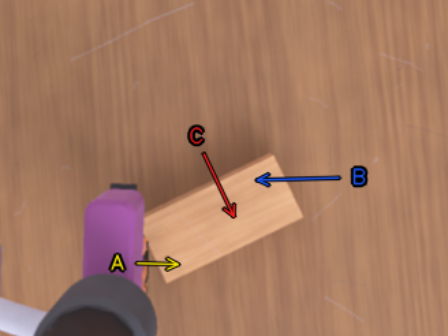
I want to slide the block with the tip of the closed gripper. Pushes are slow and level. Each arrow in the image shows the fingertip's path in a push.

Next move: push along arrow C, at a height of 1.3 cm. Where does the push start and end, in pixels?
From [203, 153] to [233, 216]

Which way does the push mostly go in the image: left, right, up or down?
down

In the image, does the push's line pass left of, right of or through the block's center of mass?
Right of it

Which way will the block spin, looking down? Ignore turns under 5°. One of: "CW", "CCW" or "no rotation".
CW
